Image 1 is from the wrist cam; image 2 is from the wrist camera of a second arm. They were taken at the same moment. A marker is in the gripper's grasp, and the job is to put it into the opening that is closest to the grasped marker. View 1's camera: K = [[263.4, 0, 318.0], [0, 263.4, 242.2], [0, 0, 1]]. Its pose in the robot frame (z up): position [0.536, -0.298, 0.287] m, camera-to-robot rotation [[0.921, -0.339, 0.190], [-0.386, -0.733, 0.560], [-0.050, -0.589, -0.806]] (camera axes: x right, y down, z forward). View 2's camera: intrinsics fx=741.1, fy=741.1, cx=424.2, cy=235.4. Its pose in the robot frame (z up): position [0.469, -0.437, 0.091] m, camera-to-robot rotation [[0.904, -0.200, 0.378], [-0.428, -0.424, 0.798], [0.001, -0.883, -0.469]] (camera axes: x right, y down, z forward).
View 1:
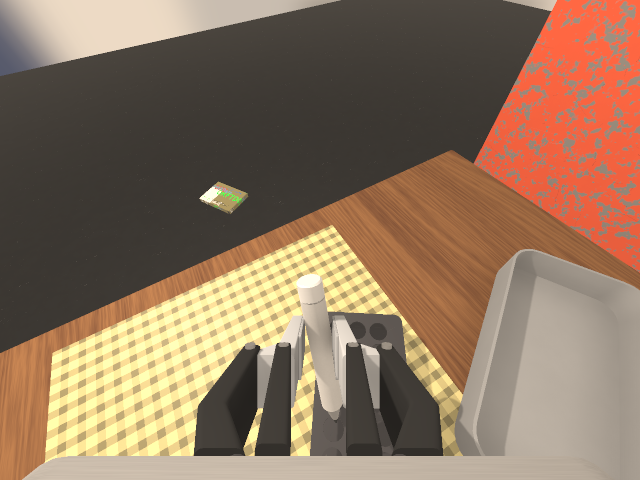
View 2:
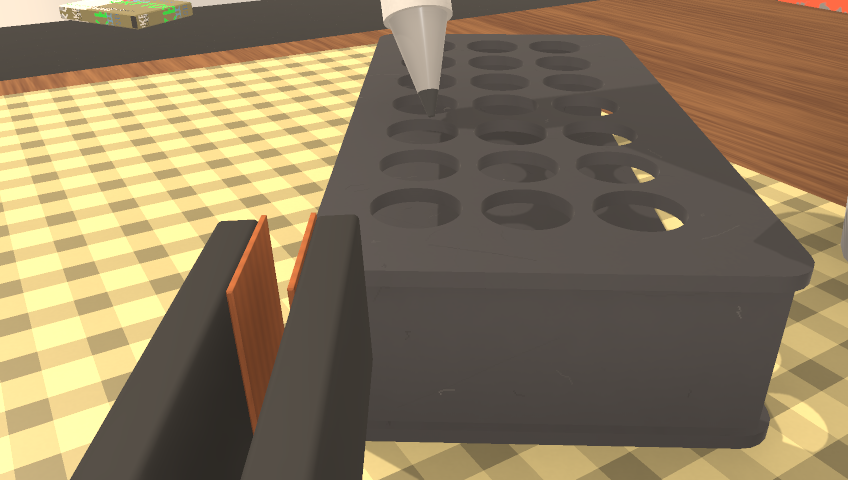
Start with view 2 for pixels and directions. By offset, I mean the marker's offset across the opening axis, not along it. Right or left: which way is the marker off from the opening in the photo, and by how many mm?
Right, 2.0 mm
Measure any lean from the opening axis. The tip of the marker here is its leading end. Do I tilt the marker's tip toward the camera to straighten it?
No.
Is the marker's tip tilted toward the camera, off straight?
Yes.
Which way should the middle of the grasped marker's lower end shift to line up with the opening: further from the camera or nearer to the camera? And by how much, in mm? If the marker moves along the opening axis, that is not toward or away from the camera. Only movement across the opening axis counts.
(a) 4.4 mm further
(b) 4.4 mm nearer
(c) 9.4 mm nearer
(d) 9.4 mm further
b
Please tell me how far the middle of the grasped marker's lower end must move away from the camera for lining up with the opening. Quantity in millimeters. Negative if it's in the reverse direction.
-4.4
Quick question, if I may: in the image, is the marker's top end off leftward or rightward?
It is off 8° leftward.
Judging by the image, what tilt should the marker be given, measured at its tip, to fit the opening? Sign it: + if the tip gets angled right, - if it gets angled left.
-8°
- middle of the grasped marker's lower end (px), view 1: (336, 422)
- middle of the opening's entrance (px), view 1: (333, 428)
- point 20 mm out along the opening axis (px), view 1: (333, 428)
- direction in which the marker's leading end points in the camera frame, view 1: [0.15, 0.92, 0.36]
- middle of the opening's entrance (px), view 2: (422, 130)
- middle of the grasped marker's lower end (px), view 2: (431, 116)
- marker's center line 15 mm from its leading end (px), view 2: (422, 52)
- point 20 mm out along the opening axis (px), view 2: (422, 40)
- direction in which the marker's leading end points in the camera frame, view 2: [0.13, 0.99, -0.07]
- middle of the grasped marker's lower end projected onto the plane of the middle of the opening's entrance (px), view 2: (431, 124)
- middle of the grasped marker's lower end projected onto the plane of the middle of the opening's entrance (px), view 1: (336, 422)
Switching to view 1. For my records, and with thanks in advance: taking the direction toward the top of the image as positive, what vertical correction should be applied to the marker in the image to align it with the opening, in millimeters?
-4.3 mm
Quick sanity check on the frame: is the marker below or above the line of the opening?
Above
